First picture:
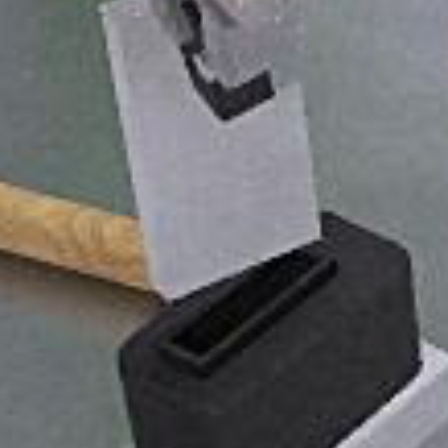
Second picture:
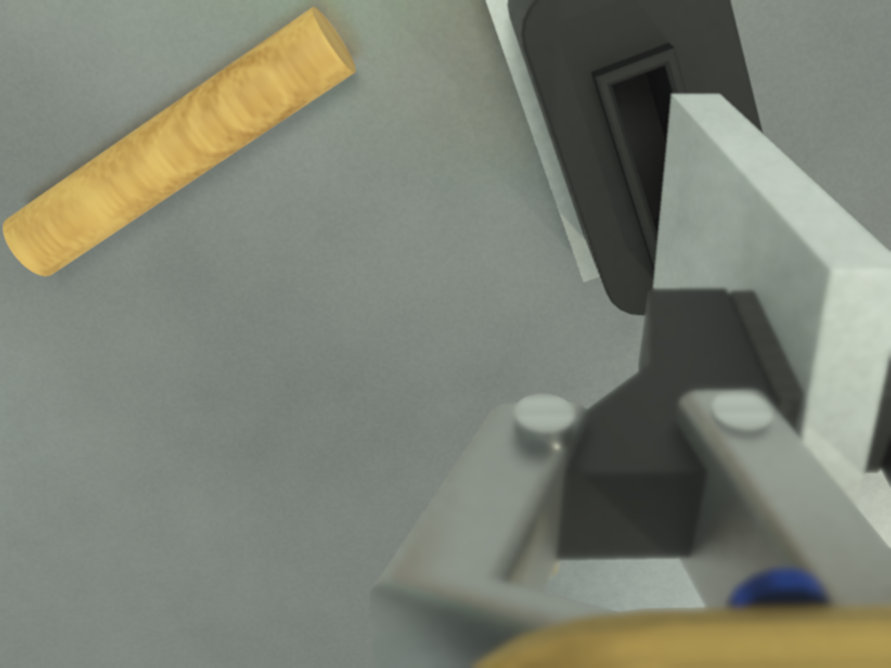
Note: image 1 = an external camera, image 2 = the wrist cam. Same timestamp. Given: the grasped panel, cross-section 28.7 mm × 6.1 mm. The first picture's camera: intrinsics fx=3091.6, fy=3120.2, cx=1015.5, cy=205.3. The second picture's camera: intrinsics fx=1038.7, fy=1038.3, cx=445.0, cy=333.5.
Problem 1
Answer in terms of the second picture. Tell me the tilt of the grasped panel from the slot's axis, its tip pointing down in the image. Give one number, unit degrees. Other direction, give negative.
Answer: 0

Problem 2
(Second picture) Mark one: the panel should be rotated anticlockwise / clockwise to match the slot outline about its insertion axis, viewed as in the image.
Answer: anticlockwise

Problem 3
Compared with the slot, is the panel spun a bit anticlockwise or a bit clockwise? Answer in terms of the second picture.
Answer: clockwise

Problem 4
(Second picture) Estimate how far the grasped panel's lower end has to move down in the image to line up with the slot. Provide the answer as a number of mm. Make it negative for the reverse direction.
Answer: -0.6

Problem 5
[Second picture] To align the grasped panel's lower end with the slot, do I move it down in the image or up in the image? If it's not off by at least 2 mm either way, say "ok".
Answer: ok
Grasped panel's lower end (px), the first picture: (237, 260)
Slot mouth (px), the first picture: (246, 297)
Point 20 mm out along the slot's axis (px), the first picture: (231, 206)
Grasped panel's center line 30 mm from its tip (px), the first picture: (214, 119)
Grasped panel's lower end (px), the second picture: (683, 201)
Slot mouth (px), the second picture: (668, 177)
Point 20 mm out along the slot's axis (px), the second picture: (703, 228)
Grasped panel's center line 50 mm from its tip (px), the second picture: (810, 387)
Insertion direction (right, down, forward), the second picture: [-0.02, -0.45, 0.89]
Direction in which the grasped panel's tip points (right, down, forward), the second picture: [-0.02, -0.45, 0.89]
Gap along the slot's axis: 8.7 mm
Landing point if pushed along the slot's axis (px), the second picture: (669, 181)
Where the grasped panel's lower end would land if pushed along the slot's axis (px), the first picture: (243, 299)

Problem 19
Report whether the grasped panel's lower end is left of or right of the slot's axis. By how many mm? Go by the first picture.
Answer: Left, 0.5 mm
